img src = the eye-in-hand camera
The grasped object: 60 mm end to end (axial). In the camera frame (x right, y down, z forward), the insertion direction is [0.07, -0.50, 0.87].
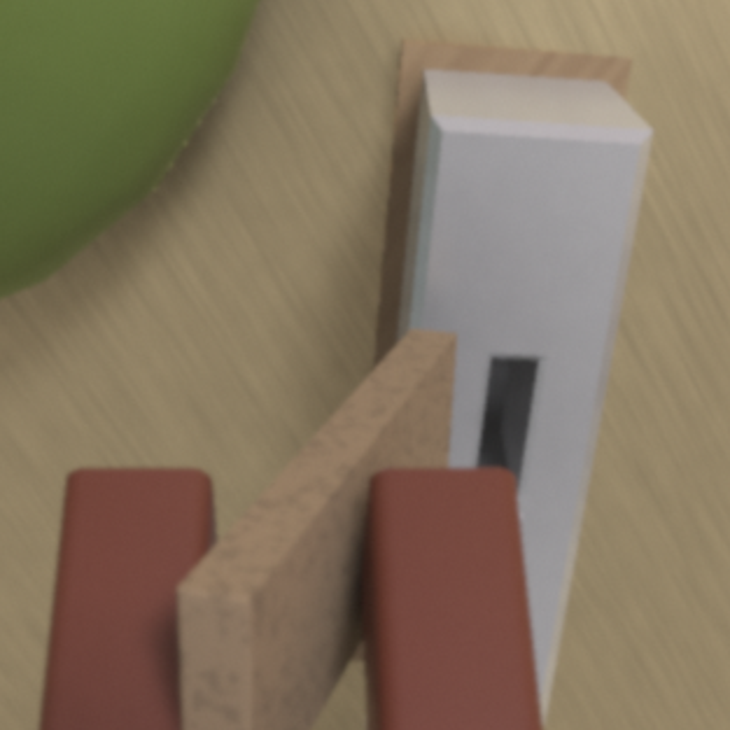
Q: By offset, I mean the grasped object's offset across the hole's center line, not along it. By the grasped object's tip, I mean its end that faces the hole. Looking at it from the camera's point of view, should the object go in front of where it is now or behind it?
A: behind

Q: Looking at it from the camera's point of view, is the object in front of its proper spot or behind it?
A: front

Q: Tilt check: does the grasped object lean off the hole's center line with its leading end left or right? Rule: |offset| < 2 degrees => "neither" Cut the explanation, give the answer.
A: Right

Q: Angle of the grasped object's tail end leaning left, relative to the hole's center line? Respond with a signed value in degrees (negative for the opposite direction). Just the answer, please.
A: 13

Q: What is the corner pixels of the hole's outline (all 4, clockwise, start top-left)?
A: (491, 358), (539, 362), (516, 510), (471, 507)

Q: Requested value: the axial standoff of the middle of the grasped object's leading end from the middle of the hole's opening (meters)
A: 0.0088 m

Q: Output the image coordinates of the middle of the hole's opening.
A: (504, 436)

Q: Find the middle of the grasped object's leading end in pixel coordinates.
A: (429, 412)

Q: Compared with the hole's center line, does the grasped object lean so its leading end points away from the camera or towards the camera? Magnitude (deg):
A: Away, 5 degrees

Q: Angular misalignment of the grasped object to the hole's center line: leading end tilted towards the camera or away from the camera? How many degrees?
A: Away, 5 degrees

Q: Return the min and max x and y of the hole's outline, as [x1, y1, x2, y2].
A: [471, 358, 539, 510]

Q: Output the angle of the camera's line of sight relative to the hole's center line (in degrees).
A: 23 degrees

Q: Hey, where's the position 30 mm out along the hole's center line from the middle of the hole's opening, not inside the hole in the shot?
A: (530, 566)

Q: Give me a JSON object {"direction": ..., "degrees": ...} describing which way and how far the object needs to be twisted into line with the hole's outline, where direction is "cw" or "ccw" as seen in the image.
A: {"direction": "cw", "degrees": 3}

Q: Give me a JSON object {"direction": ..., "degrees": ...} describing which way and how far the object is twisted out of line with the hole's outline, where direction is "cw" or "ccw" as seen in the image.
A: {"direction": "ccw", "degrees": 3}

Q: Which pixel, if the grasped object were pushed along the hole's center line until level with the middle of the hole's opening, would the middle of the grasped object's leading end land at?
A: (427, 382)

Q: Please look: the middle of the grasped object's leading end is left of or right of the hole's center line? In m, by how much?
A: Left, 0.0072 m

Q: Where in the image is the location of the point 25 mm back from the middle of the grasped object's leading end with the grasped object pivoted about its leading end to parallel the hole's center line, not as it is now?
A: (437, 520)

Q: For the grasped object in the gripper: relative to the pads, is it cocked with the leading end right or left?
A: Right
